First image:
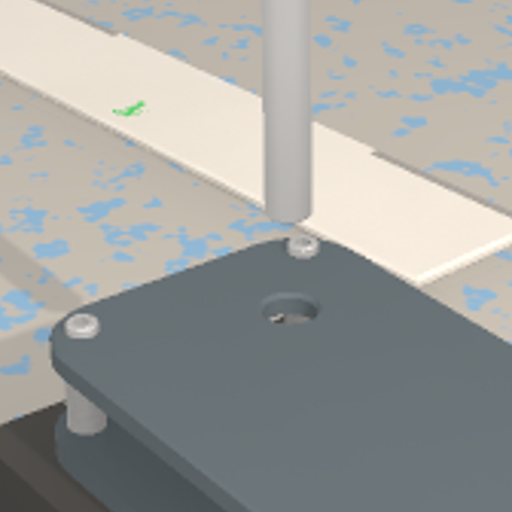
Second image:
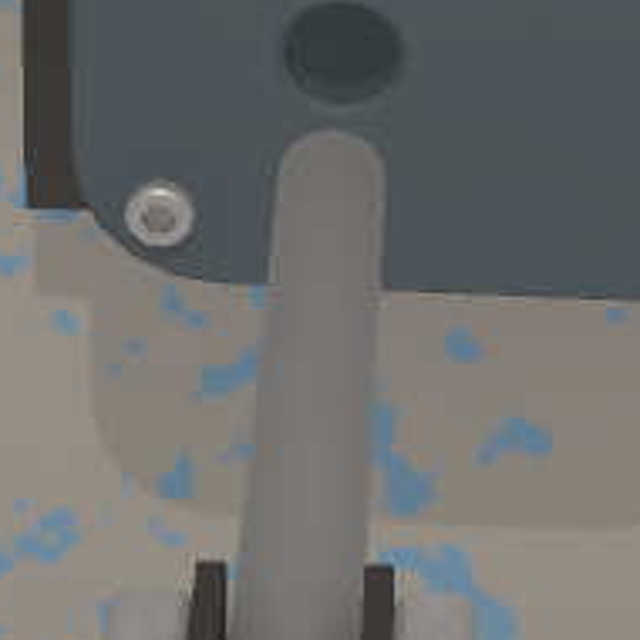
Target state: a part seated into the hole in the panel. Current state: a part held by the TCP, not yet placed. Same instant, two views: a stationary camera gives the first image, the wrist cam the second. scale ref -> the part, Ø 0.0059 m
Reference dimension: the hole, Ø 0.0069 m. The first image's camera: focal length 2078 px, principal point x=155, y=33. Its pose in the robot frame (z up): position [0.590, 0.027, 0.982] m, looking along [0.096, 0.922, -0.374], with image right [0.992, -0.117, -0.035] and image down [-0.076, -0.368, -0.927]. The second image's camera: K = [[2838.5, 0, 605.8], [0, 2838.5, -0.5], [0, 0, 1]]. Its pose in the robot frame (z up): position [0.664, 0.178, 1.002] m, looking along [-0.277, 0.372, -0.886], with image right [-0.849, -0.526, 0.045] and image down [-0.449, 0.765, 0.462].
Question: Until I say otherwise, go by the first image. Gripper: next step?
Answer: It's lined up and straight, so push it straight in.
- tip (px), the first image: x=288, y=214
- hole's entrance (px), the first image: x=289, y=307
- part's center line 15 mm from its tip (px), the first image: x=287, y=102
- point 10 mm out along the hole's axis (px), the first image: x=288, y=236
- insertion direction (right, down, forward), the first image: [0.03, 0.93, 0.37]
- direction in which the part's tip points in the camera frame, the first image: [0.03, 0.93, 0.37]
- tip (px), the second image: x=332, y=172
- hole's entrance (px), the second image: x=341, y=59
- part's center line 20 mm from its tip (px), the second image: x=316, y=380
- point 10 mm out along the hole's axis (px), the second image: x=334, y=144
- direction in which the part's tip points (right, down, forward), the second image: [-0.05, -0.46, 0.89]
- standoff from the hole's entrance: 13.1 mm
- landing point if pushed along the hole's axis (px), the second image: x=341, y=59
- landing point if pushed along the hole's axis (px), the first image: x=289, y=307
